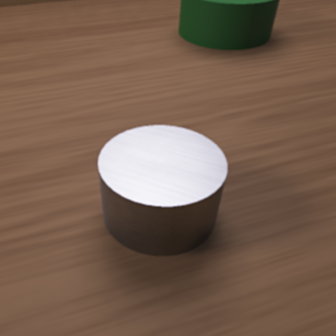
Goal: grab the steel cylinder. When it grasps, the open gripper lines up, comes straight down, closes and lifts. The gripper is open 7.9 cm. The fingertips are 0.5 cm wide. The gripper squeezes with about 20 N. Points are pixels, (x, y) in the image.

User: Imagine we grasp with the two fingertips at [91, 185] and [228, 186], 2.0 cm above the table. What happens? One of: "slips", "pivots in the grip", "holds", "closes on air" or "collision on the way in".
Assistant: holds
